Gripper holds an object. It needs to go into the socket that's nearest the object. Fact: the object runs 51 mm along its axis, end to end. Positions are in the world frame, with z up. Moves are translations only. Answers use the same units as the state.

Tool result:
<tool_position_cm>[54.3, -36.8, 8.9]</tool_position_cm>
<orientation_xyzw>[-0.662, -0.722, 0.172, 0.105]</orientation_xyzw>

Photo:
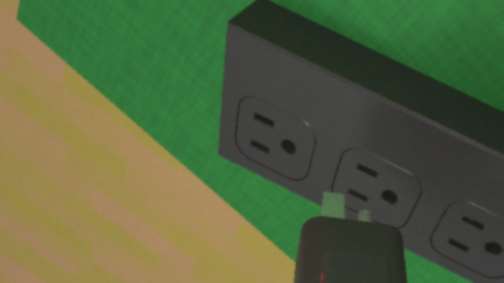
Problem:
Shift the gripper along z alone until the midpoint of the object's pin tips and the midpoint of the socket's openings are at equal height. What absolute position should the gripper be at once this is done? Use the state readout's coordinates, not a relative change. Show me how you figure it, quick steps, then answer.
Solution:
Now at [54.3, -36.8, 8.9]
Move by [0.0, 0.0, -2.9]
x: 54.3 + 0.0 = 54.3
y: -36.8 + 0.0 = -36.8
z: 8.9 - 2.9 = 6.0
So: [54.3, -36.8, 6.0]
